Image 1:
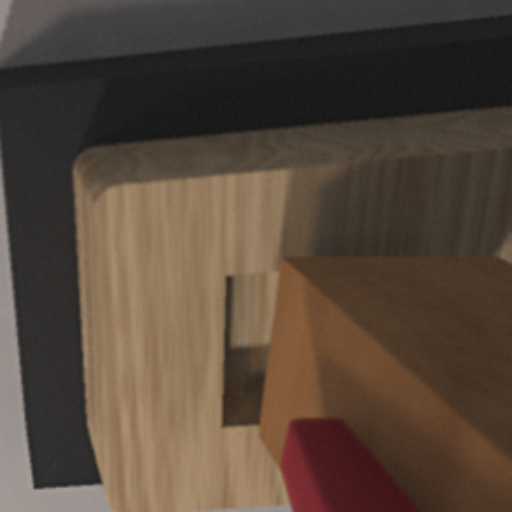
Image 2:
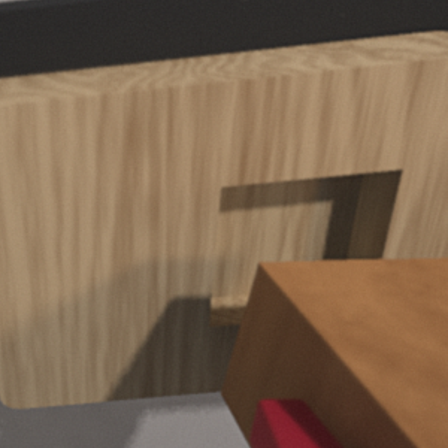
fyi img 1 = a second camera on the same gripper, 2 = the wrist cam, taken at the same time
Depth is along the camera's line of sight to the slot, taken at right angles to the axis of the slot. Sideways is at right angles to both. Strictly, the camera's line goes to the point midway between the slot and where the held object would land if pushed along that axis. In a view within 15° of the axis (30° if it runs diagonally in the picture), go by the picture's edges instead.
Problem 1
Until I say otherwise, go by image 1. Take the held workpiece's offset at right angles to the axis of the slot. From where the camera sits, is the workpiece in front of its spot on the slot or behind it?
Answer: in front
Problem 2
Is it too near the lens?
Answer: Yes
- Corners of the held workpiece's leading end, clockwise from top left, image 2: [259, 262], [438, 258], [378, 384], [223, 388]
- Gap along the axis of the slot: 9.4 mm
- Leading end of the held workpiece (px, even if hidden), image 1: [370, 347]
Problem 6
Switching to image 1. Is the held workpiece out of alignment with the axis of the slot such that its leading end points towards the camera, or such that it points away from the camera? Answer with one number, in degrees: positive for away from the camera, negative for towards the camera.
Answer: 3
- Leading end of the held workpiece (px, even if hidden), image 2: [323, 327]
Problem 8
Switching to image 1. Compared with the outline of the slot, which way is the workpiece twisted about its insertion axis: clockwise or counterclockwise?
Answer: It's twisted clockwise.
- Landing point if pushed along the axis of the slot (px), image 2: [287, 289]
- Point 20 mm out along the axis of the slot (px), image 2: [395, 340]
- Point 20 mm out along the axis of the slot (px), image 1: [413, 458]
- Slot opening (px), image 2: [299, 253]
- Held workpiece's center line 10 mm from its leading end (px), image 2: [371, 382]
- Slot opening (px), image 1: [316, 347]
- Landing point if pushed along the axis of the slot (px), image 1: [328, 306]
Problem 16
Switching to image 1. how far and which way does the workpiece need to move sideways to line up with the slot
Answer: 5.6 mm left
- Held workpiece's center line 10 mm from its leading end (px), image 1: [427, 400]
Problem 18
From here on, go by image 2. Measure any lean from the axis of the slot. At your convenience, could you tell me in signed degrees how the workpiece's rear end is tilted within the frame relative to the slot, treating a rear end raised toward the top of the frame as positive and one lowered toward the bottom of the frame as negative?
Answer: -2°
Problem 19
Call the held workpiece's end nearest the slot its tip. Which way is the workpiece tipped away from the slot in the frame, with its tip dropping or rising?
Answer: rising
